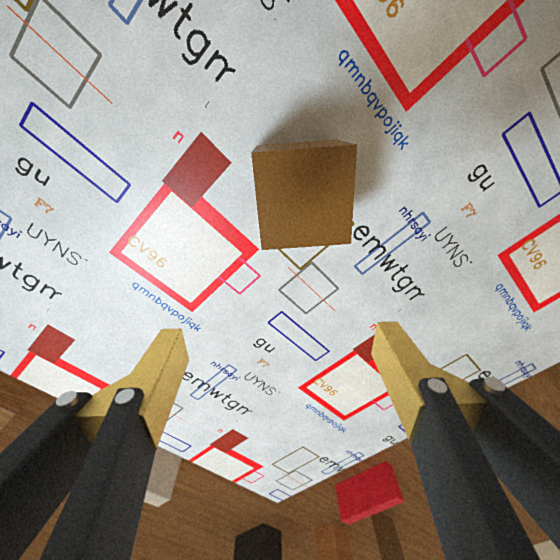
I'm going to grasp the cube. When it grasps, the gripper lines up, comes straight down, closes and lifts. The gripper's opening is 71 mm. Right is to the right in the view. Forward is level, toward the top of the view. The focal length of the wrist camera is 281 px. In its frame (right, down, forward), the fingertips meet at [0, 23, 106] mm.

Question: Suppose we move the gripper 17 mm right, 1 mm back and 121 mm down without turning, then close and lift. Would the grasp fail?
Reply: No.

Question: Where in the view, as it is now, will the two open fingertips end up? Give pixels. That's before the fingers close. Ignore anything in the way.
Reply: [252, 234] and [346, 231]

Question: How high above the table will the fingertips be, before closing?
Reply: 23 mm
